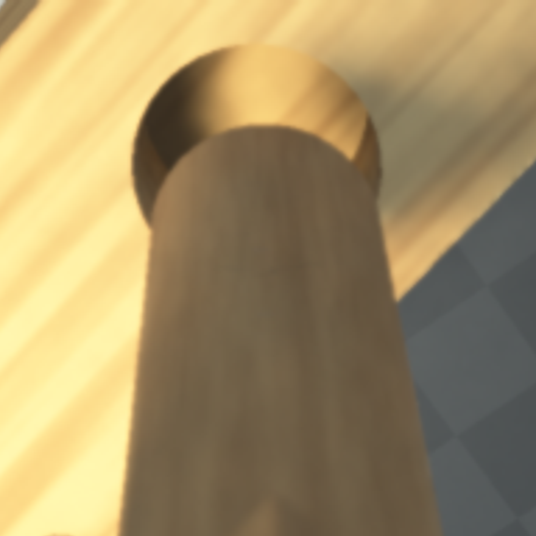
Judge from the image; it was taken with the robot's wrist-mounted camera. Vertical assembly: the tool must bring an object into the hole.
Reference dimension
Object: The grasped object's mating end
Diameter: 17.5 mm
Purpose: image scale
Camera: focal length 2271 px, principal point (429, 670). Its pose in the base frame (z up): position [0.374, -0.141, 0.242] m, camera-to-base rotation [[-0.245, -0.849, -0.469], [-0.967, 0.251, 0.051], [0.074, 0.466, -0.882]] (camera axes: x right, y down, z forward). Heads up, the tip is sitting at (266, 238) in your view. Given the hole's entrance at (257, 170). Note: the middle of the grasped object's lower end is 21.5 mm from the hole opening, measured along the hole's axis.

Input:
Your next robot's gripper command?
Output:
It's lined up and straight, so slide it straight in.

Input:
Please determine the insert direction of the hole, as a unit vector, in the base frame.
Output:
[0.00, 0.00, -1.00]

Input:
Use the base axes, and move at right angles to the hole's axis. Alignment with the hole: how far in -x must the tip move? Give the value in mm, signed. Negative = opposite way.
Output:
0

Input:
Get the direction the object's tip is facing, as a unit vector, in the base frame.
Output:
[0.00, 0.00, -1.00]

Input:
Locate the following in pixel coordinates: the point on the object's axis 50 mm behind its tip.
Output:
(278, 503)

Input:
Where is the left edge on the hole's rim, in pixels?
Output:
(131, 172)

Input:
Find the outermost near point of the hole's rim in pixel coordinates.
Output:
(253, 43)

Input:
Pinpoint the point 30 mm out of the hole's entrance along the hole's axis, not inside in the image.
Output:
(260, 282)

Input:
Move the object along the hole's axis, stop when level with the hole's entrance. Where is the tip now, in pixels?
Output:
(263, 162)
